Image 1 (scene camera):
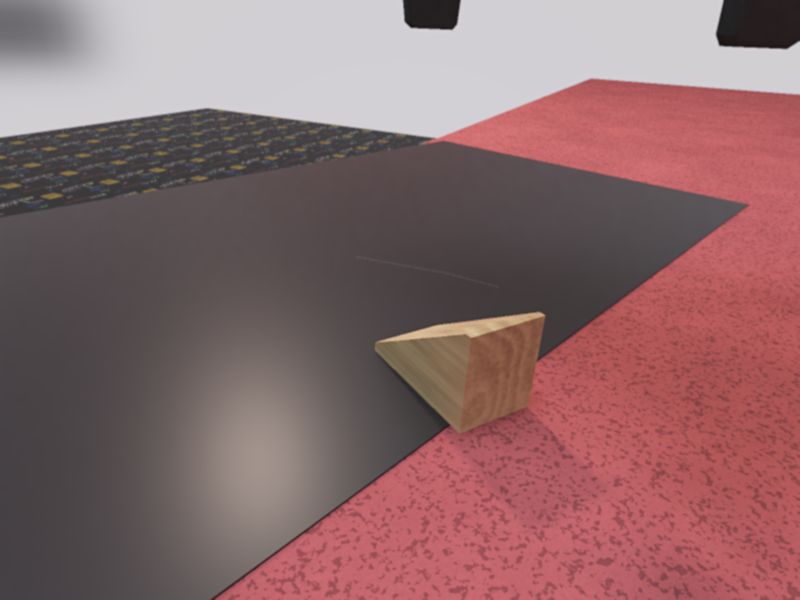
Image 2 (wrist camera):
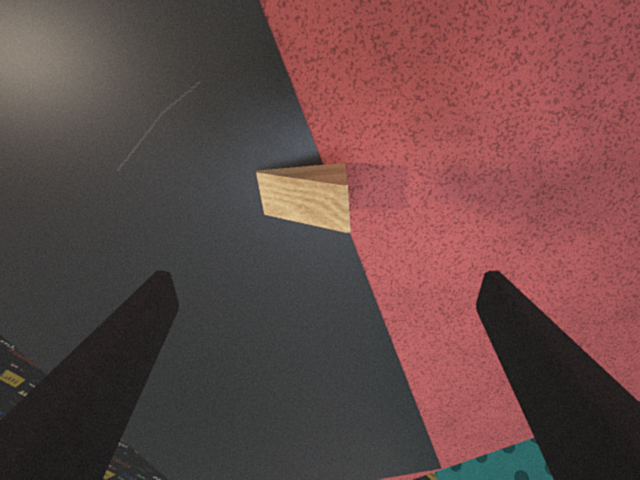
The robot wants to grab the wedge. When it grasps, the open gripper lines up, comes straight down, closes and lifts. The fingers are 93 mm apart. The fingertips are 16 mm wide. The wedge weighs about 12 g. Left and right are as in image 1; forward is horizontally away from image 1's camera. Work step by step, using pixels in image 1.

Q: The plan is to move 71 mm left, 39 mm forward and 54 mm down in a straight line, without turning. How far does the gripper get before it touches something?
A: Path of the gripper's tip: [540, 35] to [267, 209]
Height above the table: 95 mm to 41 mm
Nothing is in the way.
Answer: All the way
